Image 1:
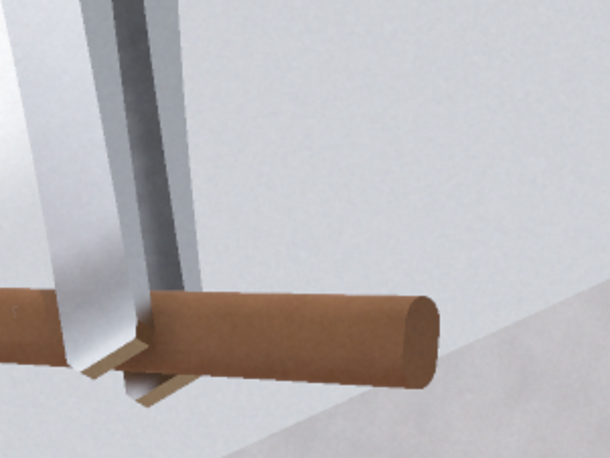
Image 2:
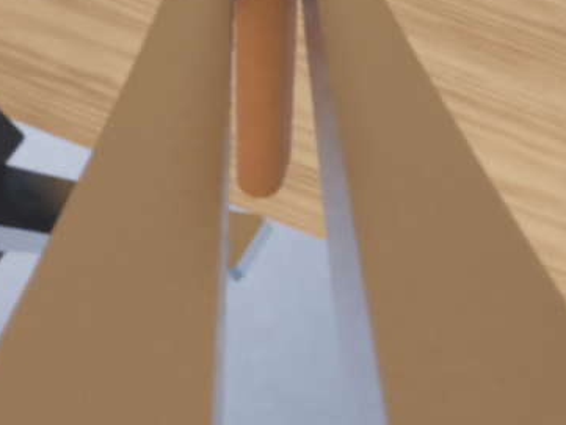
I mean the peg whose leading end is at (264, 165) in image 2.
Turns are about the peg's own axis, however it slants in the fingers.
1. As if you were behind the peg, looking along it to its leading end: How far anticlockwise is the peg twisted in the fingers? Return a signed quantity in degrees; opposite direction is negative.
-16
